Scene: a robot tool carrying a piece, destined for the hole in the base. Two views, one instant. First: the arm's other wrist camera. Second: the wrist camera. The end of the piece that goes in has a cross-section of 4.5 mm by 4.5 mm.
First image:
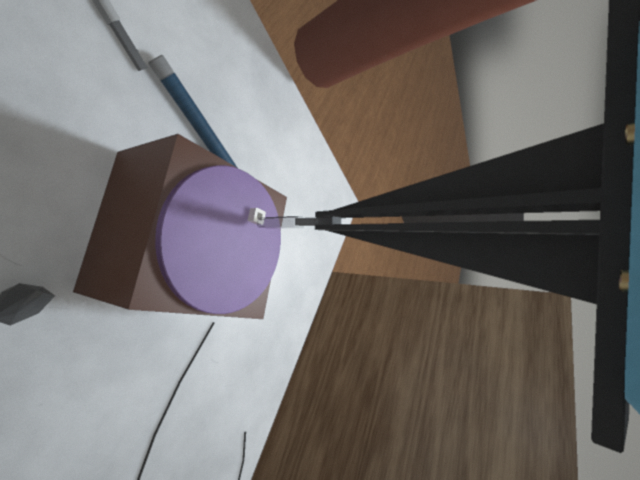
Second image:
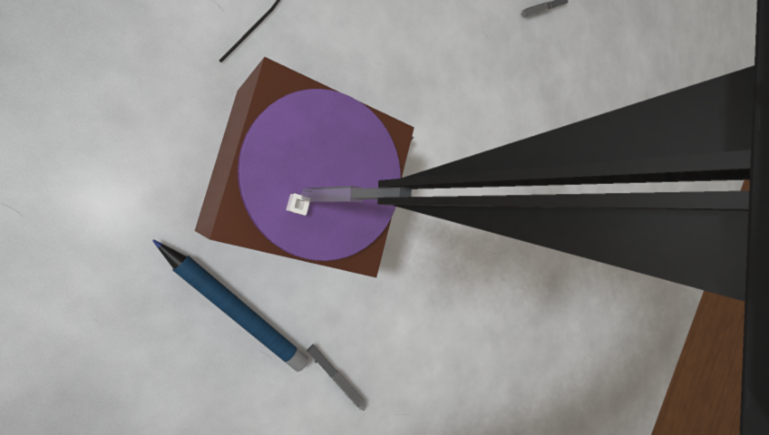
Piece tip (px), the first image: (258, 223)
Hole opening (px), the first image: (259, 216)
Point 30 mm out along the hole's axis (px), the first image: (292, 215)
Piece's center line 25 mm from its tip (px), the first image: (279, 222)
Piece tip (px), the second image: (303, 195)
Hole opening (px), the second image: (300, 204)
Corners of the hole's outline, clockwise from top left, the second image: (297, 198), (305, 201), (303, 210), (294, 207)
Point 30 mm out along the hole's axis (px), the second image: (320, 204)
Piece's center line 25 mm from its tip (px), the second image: (330, 194)
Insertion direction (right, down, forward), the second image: [-0.50, -0.03, 0.86]
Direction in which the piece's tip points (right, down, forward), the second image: [-0.68, -0.03, 0.73]
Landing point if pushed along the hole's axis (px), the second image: (303, 195)
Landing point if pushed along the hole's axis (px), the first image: (258, 223)

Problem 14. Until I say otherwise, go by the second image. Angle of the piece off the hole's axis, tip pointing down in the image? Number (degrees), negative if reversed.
-0.4

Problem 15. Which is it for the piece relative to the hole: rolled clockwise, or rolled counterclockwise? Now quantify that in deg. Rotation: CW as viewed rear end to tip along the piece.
Can't tell exactly from this view: somewhere between 12.0° clockwise and 17.0° counterclockwise. I'd look again from closer, or from another side.

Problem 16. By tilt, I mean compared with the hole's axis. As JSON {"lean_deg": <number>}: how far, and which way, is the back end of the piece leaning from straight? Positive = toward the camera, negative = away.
{"lean_deg": -12.6}

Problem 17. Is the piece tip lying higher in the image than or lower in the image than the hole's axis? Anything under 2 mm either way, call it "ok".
Higher

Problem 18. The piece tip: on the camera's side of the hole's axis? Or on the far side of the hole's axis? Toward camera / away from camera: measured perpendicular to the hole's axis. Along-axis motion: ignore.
Far side

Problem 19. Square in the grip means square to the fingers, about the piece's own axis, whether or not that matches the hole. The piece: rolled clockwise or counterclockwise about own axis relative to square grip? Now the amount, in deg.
Unclear from this view: probably between 13.0° clockwise and 16.0° counterclockwise. I'd look again from closer, or from another side.

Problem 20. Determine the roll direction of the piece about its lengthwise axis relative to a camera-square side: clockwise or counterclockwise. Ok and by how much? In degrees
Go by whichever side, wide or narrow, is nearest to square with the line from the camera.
Unclear from this view: probably between 16.0° clockwise and 14.0° counterclockwise. A closer look or another angle would help.

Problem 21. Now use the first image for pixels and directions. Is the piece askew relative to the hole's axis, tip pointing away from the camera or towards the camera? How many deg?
12.6° away
